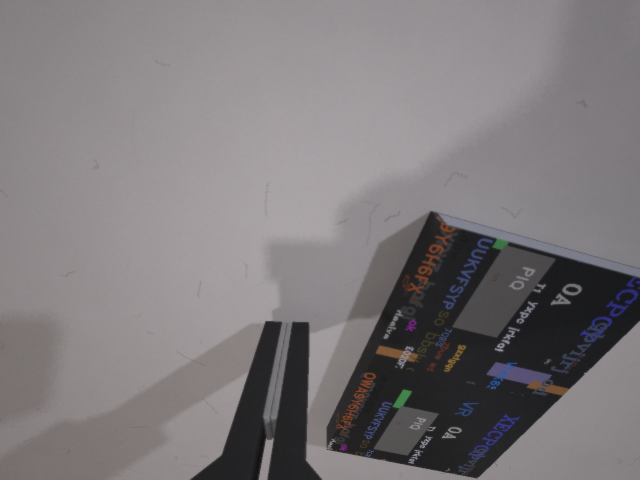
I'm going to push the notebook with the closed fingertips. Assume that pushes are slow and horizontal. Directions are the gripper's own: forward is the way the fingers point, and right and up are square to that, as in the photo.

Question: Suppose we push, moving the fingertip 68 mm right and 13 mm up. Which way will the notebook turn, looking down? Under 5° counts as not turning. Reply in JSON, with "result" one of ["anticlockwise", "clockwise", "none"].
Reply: {"result": "clockwise"}
